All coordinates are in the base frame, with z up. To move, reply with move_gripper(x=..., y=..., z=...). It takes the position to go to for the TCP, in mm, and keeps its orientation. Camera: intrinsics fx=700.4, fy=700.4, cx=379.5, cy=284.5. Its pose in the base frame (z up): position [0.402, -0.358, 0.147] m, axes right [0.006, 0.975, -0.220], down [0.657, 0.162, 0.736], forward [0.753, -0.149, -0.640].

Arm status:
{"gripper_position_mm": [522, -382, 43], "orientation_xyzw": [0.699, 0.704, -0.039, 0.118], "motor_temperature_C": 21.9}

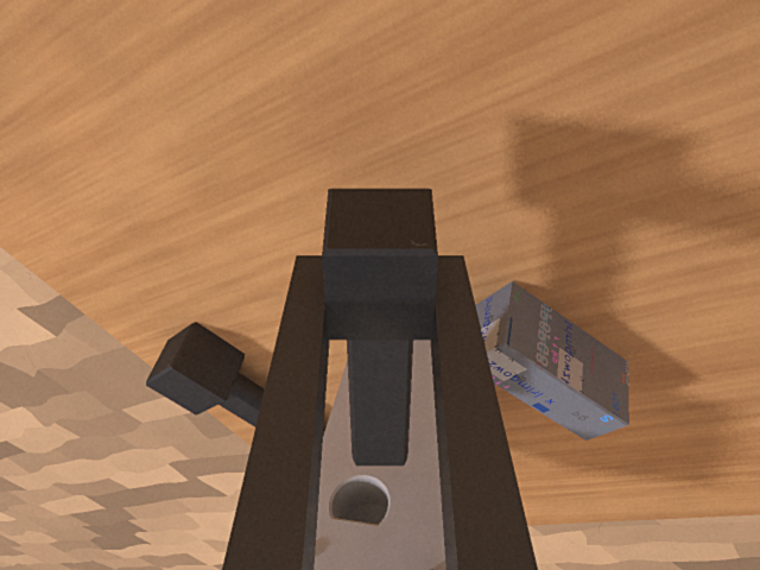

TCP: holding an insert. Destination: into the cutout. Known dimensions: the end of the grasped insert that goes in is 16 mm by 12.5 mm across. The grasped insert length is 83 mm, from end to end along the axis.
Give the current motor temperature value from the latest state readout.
21.9 C

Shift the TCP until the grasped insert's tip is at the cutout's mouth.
move_gripper(x=541, y=-387, z=51)
